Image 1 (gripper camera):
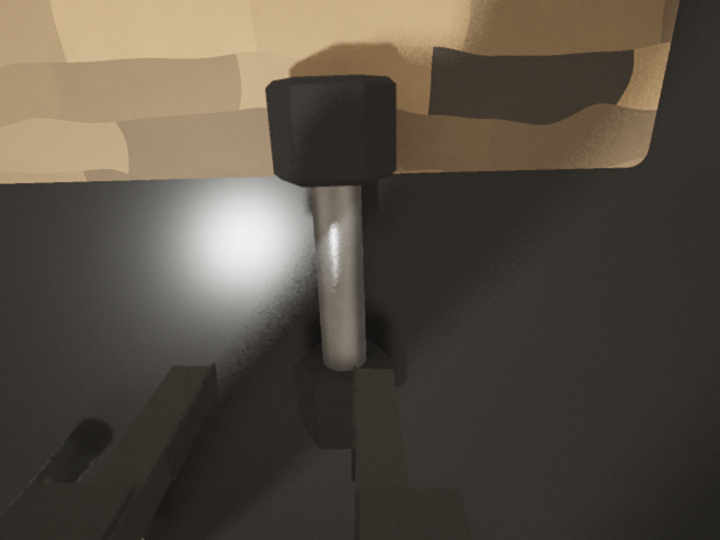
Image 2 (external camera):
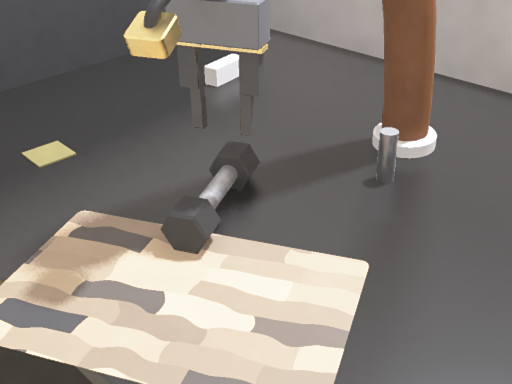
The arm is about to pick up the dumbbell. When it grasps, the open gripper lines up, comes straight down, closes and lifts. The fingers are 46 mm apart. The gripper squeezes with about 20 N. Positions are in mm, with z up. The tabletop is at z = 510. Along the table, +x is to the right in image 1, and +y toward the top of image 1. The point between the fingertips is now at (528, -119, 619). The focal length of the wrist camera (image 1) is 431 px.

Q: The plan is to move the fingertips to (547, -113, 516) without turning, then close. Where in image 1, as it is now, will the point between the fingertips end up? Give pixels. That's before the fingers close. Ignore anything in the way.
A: (350, 259)

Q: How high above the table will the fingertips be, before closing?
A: 6 mm

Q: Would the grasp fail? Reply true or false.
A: false

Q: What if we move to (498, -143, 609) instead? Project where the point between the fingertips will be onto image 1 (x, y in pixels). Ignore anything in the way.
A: (215, 413)

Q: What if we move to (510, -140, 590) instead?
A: (257, 378)

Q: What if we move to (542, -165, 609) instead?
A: (333, 459)

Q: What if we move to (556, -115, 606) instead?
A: (367, 345)

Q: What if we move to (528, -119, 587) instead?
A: (298, 331)

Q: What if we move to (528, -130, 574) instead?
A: (303, 339)

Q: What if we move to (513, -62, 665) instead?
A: (151, 271)
